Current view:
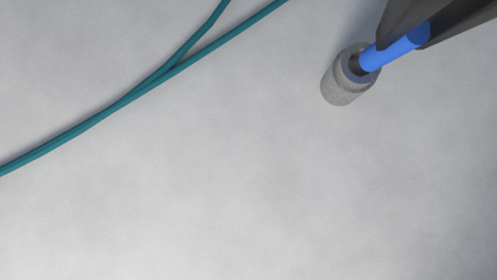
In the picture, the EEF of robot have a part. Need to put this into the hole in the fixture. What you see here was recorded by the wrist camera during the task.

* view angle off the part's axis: 34 degrees
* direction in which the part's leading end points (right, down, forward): [-0.19, -0.04, 0.98]
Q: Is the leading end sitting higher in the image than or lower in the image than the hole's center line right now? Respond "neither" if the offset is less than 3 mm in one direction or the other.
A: neither
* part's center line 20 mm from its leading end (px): (393, 45)
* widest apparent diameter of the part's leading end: 24 px
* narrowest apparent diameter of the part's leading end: 21 px
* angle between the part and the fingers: 11 degrees
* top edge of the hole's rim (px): (361, 50)
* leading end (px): (369, 60)
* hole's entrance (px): (361, 62)
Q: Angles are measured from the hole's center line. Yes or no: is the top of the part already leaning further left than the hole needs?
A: no
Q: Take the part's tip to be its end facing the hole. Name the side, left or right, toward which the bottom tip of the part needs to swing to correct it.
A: right
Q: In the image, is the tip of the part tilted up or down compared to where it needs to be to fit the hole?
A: up
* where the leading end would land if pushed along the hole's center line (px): (367, 62)
